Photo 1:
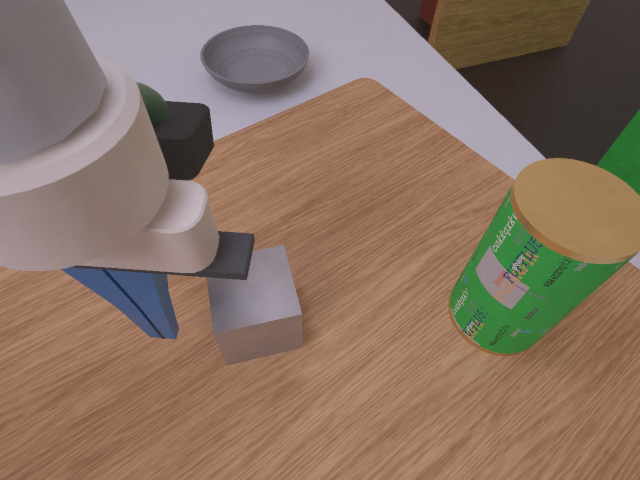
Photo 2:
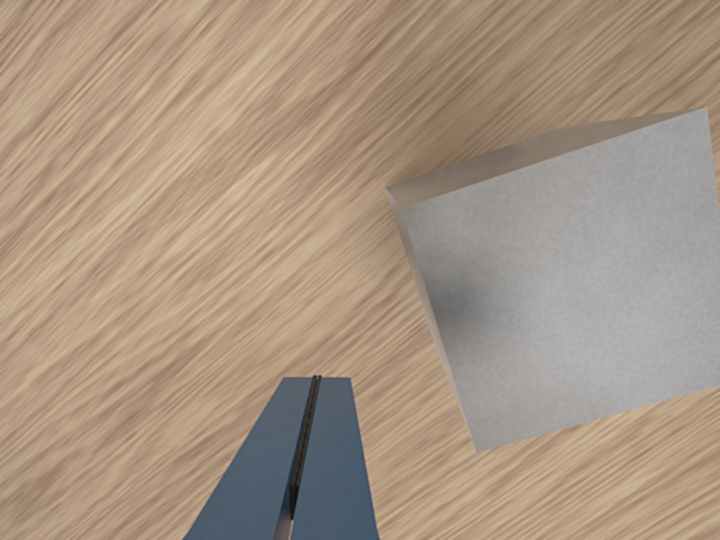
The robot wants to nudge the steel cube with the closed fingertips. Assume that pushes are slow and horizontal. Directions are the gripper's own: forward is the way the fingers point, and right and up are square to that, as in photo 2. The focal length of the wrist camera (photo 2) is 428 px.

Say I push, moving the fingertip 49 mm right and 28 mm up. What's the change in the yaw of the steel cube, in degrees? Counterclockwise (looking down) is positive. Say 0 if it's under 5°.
0

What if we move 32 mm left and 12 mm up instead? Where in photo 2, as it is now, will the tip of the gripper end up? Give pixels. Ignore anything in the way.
[178, 340]
